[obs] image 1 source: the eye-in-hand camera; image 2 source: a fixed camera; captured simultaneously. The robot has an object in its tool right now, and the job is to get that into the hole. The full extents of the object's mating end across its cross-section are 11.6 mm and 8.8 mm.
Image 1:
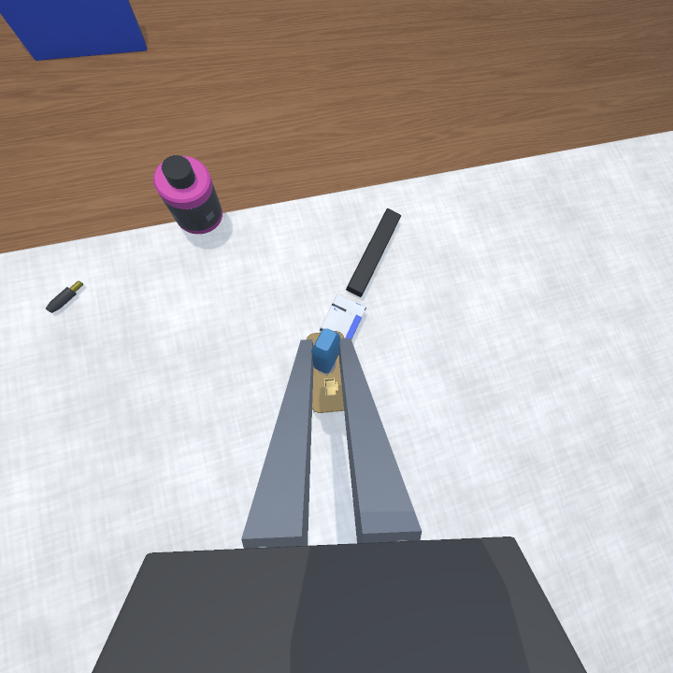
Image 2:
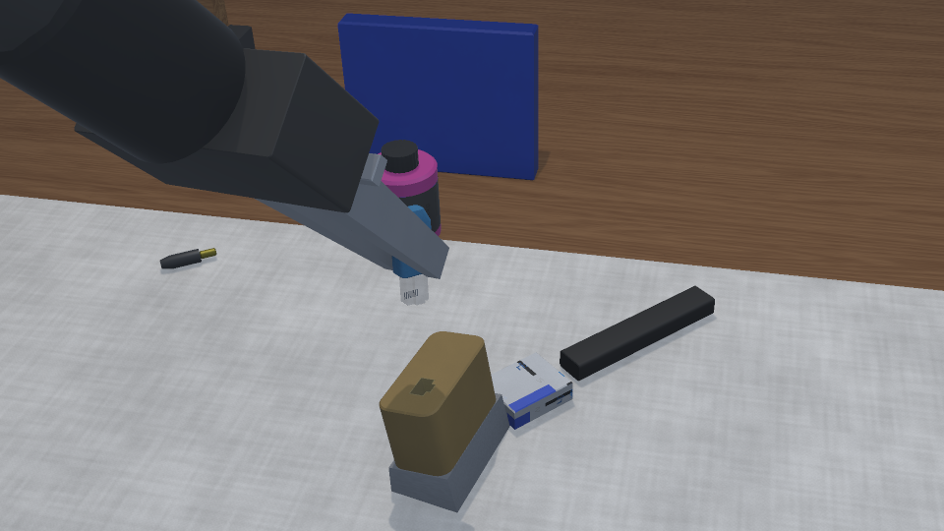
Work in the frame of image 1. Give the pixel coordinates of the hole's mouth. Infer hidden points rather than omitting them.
[330, 386]

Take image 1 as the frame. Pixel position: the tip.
[326, 367]

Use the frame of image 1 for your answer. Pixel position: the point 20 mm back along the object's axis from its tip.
[326, 356]

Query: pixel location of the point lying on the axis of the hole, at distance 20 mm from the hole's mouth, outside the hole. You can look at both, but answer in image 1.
[329, 385]

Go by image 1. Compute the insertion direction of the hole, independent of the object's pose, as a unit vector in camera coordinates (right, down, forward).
[0.03, 0.20, 0.98]

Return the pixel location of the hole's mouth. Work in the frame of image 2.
[422, 386]

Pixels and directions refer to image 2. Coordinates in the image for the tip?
[414, 300]

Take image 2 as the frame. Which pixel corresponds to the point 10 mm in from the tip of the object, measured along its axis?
[413, 281]

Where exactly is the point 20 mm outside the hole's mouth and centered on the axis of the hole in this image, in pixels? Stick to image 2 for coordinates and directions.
[414, 354]

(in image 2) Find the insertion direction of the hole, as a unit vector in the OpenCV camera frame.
[0.17, 0.84, 0.52]

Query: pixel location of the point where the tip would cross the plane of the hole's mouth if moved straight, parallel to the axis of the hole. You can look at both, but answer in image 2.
[432, 373]

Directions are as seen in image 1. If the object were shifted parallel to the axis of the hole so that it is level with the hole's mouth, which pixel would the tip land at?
[329, 373]

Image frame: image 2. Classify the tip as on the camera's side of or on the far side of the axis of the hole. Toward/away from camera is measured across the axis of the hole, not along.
Far side

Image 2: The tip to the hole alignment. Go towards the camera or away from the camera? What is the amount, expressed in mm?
8.8 mm towards

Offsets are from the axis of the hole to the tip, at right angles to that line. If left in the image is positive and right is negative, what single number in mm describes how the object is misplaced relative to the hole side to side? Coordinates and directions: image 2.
-6.5 mm

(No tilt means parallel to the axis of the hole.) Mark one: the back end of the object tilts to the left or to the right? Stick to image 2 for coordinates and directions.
right

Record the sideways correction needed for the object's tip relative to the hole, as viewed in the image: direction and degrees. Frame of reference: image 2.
Right, 9°

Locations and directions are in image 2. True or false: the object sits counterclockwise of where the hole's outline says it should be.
False.

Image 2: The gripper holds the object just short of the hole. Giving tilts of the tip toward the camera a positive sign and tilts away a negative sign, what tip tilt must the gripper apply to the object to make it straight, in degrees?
-8°

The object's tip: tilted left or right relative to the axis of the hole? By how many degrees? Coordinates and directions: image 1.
2° left

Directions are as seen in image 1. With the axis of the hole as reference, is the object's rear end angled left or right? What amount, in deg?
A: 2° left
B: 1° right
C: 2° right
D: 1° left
C
